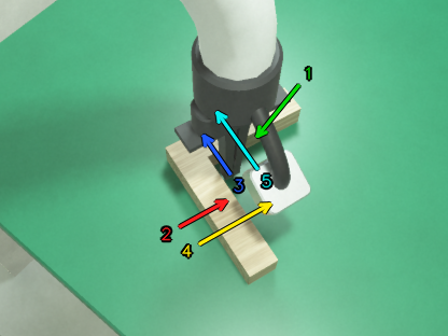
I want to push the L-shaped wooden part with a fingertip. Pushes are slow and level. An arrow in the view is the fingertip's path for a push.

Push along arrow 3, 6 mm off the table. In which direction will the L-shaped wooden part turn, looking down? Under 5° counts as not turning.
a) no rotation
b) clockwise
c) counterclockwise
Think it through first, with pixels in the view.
The push goes from (230, 173) to (203, 136).
In the view, it goes mostly up.
The center of mass is at (231, 171).
The push's line passes through the center of mass.
Pushing up, through the center of mass, slides it with almost no turn.
Answer: a
